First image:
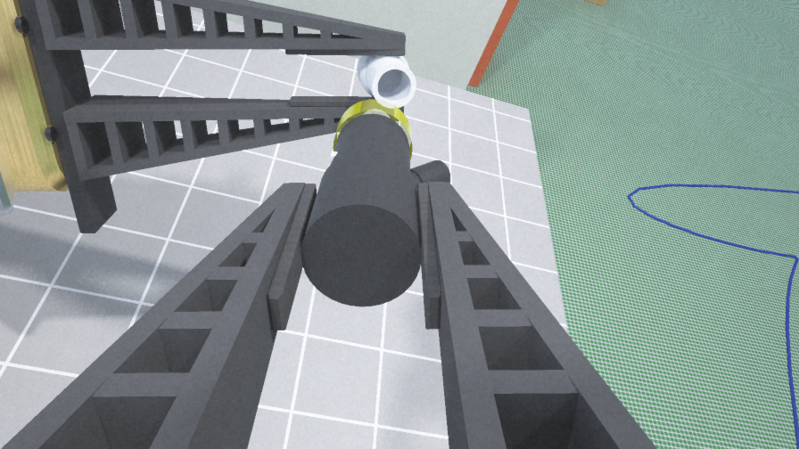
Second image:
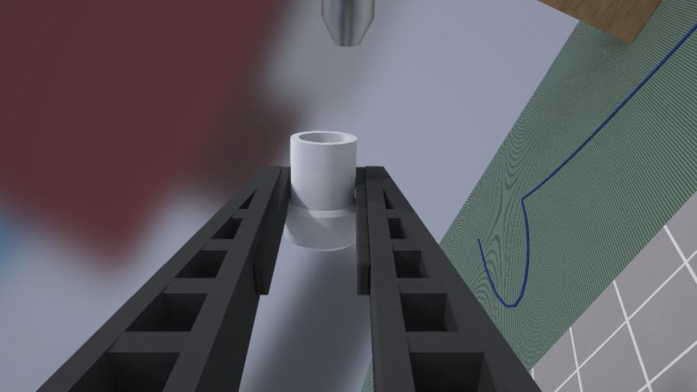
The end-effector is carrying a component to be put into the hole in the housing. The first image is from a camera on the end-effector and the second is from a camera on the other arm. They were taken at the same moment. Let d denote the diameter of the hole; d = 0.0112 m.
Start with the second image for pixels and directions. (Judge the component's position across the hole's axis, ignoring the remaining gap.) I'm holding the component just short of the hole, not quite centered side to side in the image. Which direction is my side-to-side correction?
Leftward.

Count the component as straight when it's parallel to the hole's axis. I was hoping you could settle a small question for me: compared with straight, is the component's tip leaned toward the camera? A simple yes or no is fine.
No

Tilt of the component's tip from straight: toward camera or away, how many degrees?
Away, 12°

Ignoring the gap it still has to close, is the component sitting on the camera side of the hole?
Yes

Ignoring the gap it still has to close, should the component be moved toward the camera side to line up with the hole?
No

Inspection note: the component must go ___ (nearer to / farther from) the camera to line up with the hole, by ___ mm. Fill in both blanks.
Farther from, 10 mm
